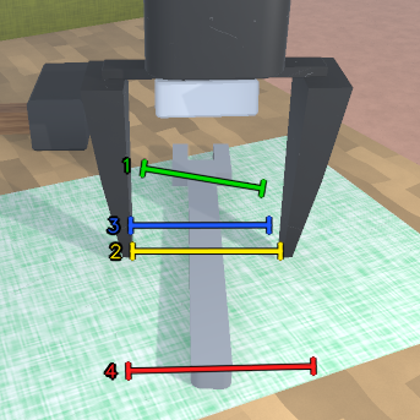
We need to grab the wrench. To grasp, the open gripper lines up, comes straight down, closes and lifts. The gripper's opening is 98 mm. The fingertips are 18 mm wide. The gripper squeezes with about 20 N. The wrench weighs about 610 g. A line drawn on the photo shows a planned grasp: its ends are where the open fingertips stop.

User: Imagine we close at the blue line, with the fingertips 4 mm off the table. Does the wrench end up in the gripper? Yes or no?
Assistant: Yes
